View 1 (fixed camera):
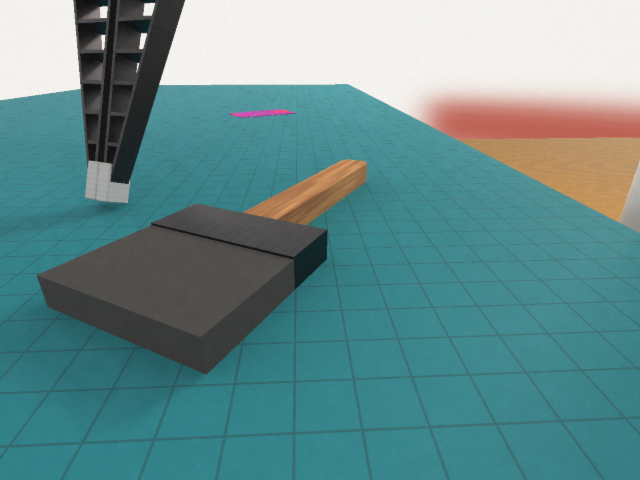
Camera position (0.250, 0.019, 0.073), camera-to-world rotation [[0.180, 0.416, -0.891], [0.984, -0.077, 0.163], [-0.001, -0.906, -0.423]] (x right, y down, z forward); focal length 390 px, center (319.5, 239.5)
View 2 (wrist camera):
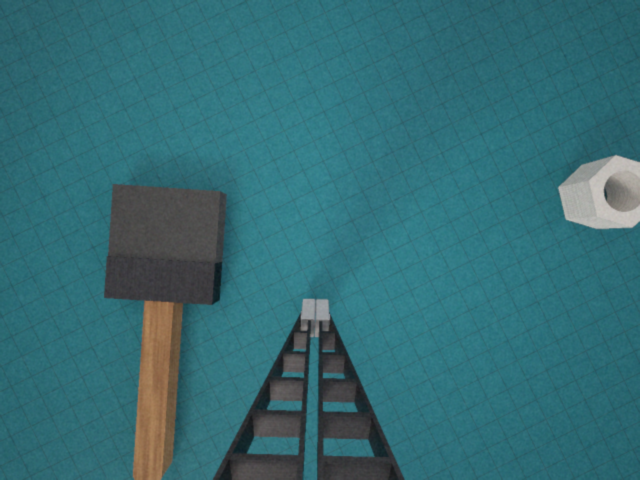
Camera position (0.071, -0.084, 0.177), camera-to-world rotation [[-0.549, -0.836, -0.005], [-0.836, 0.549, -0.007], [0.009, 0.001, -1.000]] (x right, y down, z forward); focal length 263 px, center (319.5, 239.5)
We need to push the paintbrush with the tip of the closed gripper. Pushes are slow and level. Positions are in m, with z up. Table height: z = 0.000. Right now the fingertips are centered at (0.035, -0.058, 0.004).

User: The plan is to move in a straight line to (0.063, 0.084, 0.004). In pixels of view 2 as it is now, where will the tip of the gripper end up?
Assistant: (110, 390)

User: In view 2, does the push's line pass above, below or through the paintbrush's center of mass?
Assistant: Below it

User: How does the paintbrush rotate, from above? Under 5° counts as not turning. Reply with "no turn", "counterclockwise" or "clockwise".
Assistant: clockwise
